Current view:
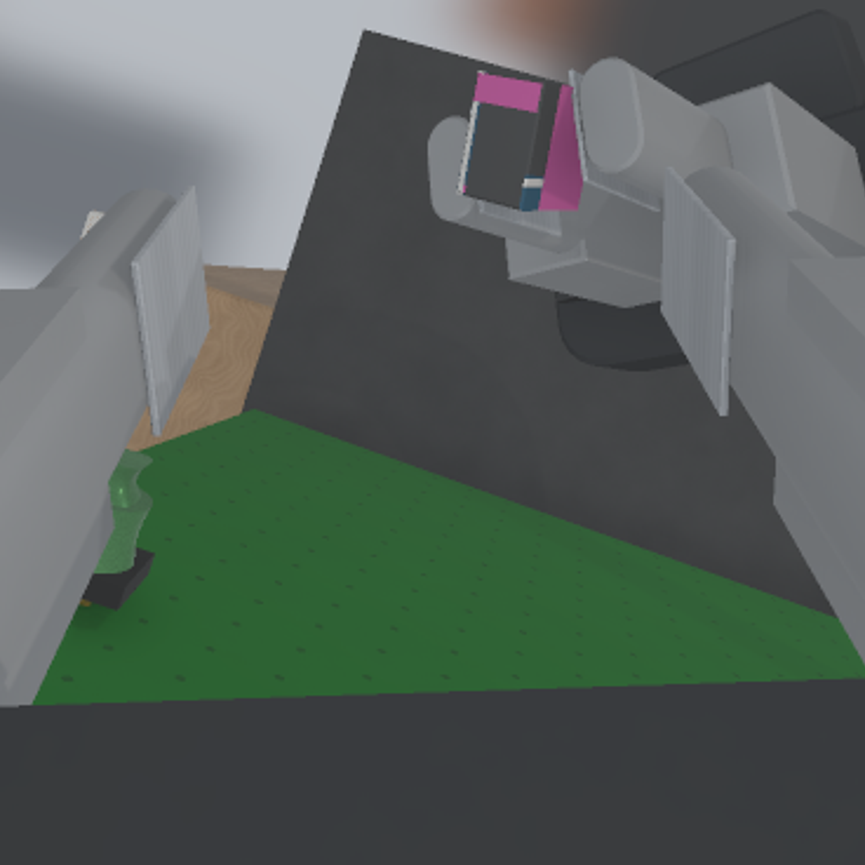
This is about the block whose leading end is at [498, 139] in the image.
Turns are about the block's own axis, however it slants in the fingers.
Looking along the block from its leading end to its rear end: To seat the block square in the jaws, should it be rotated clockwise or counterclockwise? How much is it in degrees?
27° counterclockwise
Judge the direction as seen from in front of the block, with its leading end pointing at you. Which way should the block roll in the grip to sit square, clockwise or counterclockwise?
counterclockwise
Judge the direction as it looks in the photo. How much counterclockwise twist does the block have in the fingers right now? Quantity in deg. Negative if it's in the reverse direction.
-27
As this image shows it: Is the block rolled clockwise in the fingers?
yes
